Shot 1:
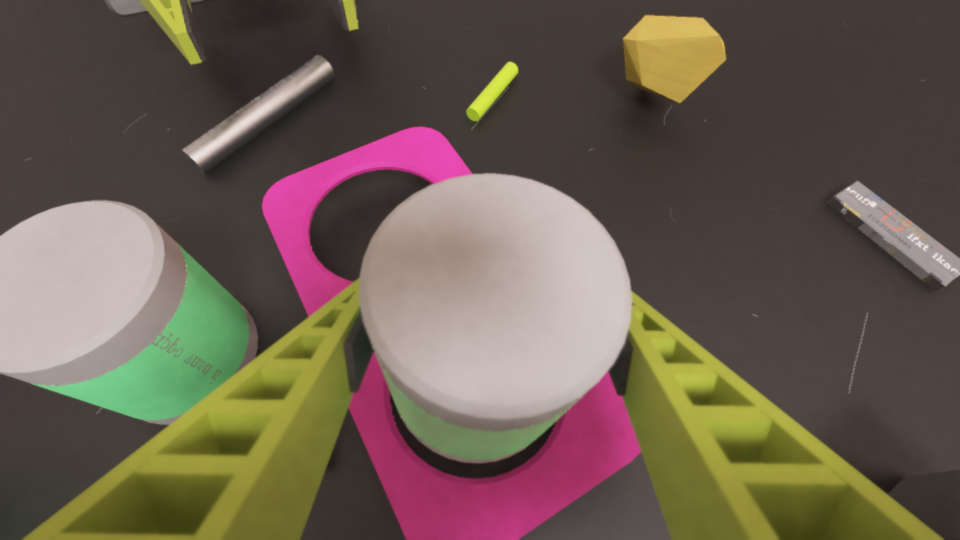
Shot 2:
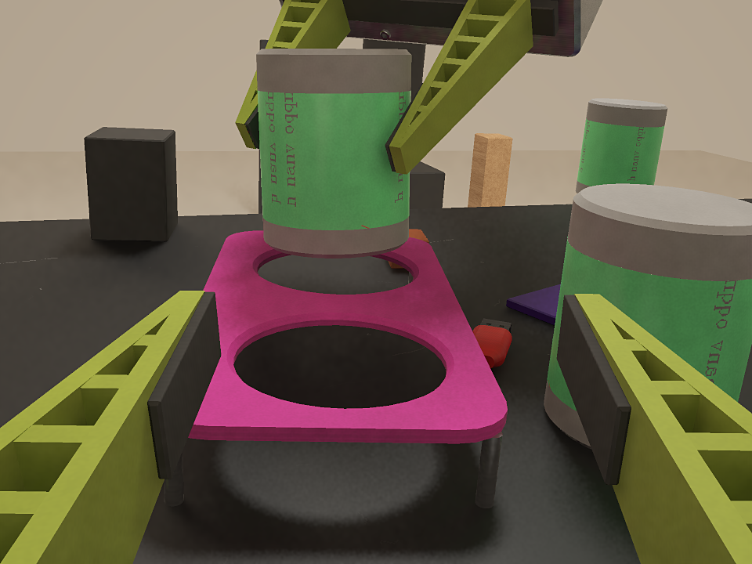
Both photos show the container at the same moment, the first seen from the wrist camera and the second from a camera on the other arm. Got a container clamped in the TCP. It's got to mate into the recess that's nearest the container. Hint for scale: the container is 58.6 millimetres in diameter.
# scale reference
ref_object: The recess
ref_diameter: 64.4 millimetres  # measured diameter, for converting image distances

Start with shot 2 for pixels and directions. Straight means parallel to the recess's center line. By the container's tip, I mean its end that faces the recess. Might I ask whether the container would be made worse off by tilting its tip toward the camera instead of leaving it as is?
Yes
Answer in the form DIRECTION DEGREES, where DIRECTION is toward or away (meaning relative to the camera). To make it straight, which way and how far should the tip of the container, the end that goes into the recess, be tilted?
away 2.3
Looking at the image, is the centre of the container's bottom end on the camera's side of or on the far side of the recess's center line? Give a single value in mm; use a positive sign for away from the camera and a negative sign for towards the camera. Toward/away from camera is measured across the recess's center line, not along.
-0.2
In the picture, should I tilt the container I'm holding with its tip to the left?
Yes
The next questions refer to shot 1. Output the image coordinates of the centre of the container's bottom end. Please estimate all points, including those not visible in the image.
(476, 374)
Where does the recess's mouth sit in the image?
(475, 383)
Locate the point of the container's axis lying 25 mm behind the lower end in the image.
(481, 351)
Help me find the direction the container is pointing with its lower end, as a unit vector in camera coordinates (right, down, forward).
[-0.07, 0.48, 0.88]
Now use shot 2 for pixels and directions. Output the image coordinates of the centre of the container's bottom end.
(336, 241)
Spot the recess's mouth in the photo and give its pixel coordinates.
(336, 265)
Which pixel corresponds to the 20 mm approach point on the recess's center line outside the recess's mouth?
(338, 218)
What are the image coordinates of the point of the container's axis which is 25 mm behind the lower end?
(335, 179)
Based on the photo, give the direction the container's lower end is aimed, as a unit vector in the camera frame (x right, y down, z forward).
[0.00, 0.96, 0.29]
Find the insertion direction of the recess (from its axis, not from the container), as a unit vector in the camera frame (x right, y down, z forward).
[-0.06, 0.94, 0.32]
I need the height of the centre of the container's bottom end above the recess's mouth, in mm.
10.7 mm
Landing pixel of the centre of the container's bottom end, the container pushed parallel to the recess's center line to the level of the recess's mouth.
(335, 266)
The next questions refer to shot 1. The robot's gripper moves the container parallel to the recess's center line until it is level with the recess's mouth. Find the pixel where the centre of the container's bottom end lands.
(476, 382)
